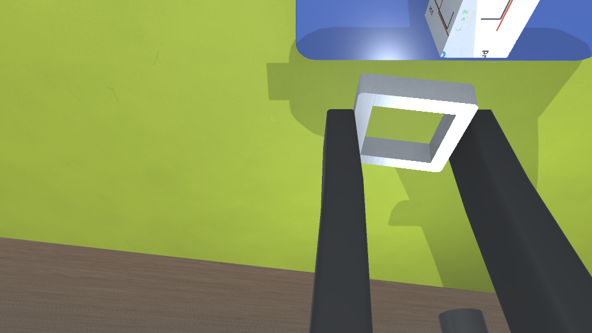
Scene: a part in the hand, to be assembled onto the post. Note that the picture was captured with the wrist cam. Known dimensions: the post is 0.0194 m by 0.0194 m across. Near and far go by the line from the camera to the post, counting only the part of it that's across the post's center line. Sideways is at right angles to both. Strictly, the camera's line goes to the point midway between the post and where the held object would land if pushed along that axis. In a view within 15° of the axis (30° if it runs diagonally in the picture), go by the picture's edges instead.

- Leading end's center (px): [403, 116]
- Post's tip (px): [488, 27]
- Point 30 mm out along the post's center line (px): [530, 107]
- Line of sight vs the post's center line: 41.5 degrees
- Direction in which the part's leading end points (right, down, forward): [0.14, -0.81, 0.57]
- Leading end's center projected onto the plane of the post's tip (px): [401, 110]
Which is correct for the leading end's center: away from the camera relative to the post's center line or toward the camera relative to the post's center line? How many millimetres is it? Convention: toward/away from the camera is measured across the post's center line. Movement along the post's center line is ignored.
Away, 18.6 mm
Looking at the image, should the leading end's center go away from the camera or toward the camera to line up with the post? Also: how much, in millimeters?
Toward, 18.6 mm
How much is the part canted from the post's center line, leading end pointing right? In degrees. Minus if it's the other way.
+7.9
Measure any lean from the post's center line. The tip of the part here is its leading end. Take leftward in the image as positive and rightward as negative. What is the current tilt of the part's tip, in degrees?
-7.9°
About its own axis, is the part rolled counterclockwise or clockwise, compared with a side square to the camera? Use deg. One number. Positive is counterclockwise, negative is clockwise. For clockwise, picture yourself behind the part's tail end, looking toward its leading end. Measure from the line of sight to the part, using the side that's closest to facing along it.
-14.8
